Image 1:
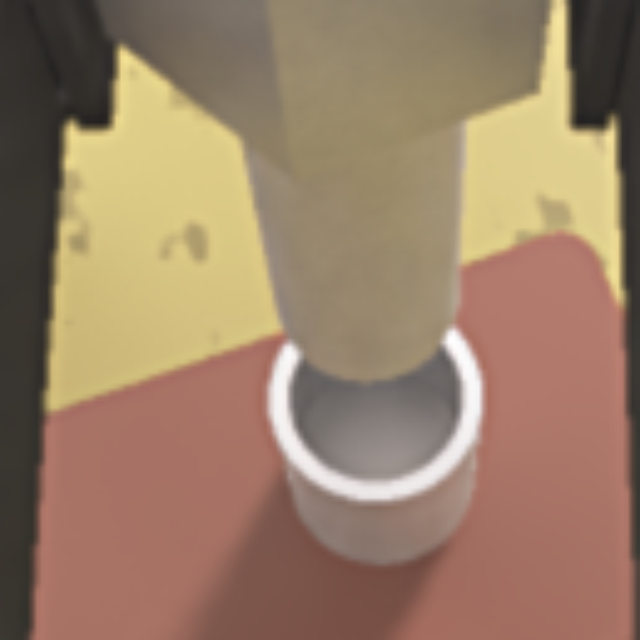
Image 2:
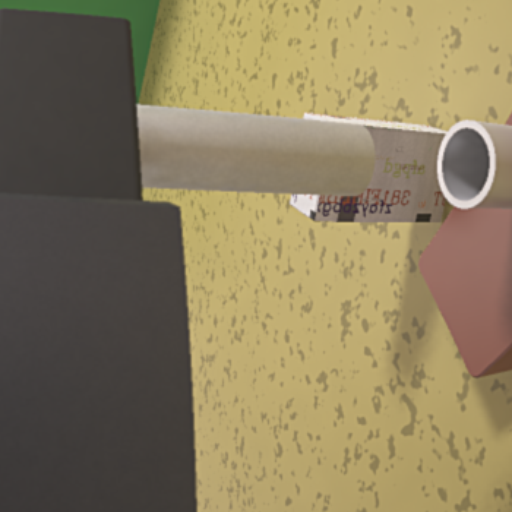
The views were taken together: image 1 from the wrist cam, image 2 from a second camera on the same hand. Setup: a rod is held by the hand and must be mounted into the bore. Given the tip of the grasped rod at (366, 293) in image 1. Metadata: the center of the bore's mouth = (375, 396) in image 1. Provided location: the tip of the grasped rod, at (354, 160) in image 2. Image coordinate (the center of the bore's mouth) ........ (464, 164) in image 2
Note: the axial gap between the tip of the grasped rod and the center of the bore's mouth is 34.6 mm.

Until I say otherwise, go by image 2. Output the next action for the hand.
It's lined up and straight, so slide it straight in.
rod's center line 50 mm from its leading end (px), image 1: (345, 22)
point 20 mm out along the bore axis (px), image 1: (370, 336)
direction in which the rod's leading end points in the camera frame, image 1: [0.00, 0.49, 0.87]
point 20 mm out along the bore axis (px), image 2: (404, 160)
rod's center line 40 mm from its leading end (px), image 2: (177, 148)
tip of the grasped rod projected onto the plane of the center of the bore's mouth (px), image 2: (465, 167)
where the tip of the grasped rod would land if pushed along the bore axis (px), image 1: (375, 405)
